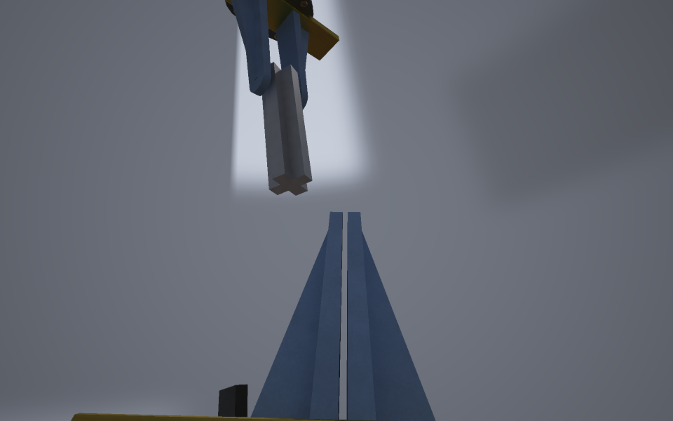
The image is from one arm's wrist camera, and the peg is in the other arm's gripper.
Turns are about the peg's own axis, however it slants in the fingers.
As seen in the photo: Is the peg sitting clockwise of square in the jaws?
Yes

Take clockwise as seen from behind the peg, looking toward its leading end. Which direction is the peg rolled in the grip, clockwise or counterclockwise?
Counterclockwise

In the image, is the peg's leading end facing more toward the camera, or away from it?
Toward
